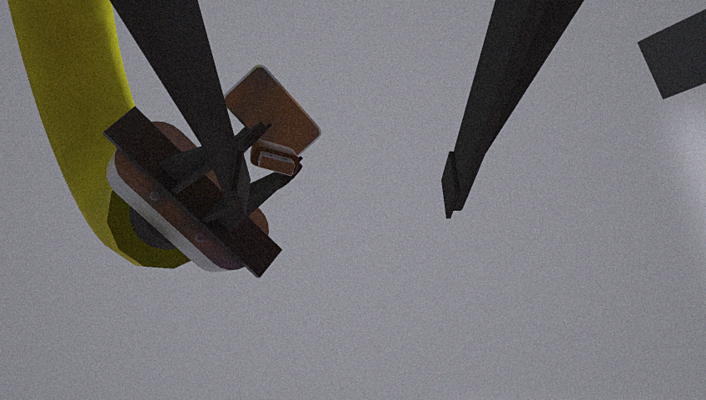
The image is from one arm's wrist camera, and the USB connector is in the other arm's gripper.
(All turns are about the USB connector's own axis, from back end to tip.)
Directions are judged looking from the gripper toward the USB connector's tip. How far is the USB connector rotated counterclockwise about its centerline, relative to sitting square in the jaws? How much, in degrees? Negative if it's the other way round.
-31

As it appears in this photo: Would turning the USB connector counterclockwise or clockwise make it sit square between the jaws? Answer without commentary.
clockwise

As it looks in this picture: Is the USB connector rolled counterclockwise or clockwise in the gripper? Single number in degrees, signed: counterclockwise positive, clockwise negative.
31
